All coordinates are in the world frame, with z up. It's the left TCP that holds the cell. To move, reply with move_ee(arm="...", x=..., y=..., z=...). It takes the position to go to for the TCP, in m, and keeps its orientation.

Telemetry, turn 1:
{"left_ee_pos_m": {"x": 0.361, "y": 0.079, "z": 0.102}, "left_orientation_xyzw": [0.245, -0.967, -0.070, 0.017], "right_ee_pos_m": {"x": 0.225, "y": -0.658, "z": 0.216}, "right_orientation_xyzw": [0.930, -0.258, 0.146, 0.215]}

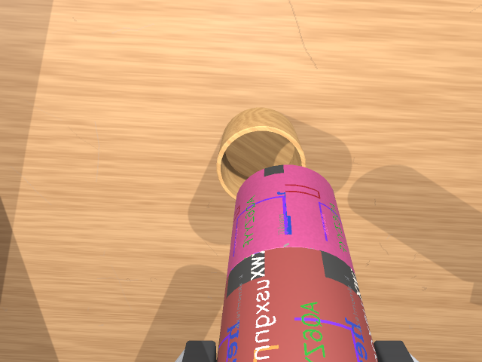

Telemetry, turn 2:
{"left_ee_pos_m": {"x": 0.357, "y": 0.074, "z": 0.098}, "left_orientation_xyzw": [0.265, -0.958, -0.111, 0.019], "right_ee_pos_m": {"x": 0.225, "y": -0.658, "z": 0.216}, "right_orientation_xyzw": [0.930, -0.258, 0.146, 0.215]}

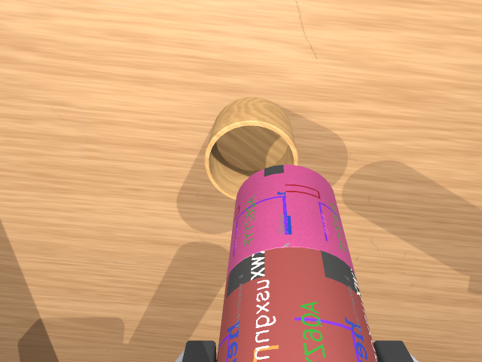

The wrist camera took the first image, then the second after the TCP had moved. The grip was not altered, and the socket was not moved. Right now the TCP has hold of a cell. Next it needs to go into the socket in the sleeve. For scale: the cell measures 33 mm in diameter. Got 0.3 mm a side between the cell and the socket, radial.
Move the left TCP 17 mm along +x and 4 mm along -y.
move_ee(arm="left", x=0.374, y=0.070, z=0.098)

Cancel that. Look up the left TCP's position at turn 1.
{"x": 0.361, "y": 0.079, "z": 0.102}

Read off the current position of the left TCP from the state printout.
{"x": 0.357, "y": 0.074, "z": 0.098}
